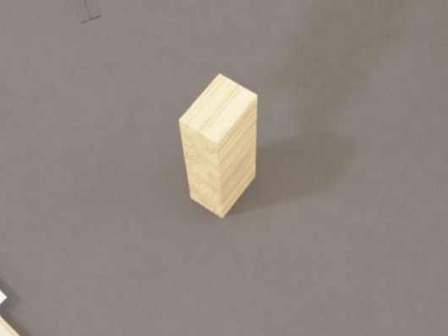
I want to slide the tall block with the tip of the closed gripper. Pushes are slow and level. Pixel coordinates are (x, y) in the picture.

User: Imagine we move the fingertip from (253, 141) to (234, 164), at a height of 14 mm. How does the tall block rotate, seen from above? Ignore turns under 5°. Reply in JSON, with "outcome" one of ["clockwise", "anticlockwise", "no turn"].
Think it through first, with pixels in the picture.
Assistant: In the picture, it goes mostly down.
The center of mass is at (221, 151). Projected to the push's height, it's at (222, 178).
The push's line passes through the center of mass.
Pushing down, through the center of mass, slides it with almost no turn.
Answer: {"outcome": "no turn"}
